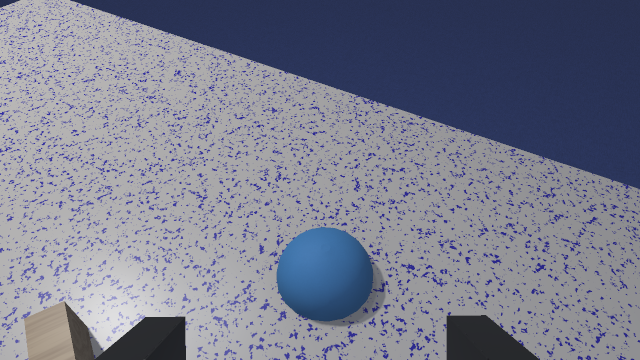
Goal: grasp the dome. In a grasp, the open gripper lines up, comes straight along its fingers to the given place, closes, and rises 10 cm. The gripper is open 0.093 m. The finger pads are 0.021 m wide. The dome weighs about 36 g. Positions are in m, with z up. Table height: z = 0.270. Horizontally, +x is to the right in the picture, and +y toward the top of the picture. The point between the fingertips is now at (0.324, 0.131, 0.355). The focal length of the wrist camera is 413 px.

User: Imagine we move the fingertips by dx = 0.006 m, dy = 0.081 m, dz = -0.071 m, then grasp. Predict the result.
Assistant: It's held firmly, and lifts cleanly.

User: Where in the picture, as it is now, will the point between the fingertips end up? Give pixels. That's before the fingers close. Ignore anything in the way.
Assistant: (327, 261)
